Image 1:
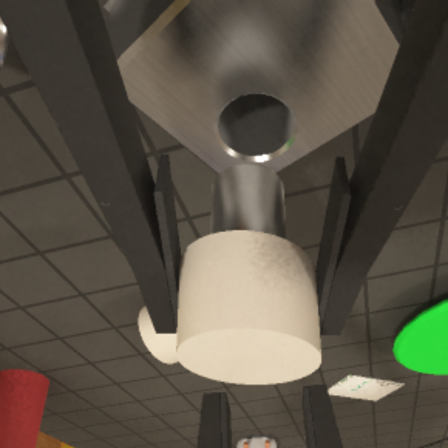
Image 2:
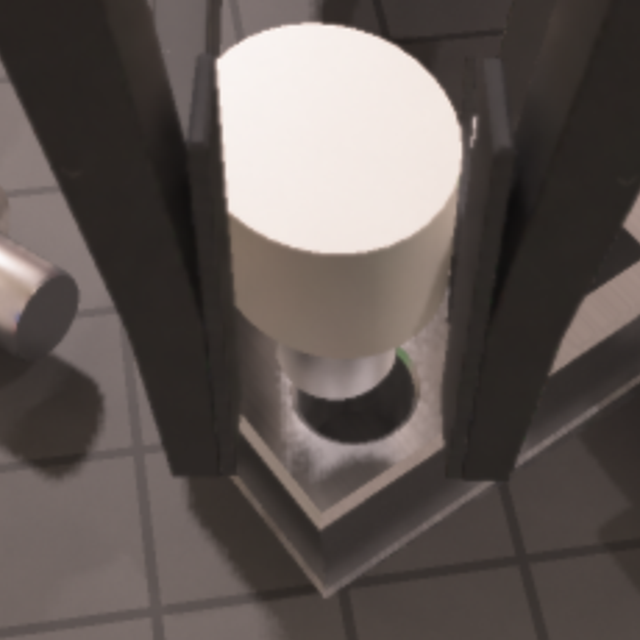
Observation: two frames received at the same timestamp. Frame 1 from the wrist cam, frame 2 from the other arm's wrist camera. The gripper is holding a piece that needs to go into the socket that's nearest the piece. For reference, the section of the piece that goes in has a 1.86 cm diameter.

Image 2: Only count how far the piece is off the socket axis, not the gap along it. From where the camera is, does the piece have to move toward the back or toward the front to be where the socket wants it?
back

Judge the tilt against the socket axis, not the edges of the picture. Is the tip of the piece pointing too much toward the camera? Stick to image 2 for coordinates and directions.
No

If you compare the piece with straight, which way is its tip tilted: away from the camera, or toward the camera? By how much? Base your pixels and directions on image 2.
Away from the camera, 2 degrees

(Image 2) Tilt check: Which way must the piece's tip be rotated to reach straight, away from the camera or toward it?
The tip must be rotated 2° toward the camera.

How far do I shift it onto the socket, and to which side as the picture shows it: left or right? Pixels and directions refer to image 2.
2.6 mm to the right

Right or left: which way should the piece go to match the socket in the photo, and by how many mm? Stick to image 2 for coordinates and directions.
Right, 2.6 mm

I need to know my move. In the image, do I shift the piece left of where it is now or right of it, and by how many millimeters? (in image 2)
Right of it, 2.6 mm
